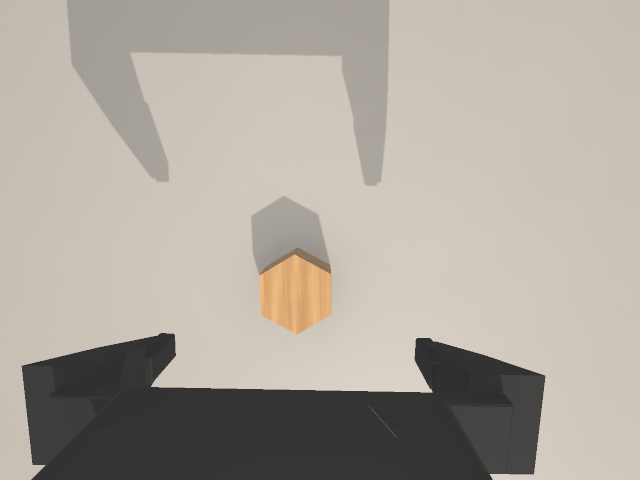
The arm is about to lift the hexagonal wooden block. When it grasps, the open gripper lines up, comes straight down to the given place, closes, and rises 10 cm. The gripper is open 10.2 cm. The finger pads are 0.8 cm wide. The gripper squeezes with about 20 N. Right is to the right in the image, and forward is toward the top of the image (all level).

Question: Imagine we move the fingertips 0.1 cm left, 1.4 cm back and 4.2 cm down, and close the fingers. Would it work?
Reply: No

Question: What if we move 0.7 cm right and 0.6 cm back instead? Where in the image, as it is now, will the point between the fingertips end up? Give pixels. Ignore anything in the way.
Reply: [311, 360]

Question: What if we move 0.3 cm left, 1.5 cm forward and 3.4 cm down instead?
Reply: [293, 291]

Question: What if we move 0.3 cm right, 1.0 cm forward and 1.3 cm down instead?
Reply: [302, 314]
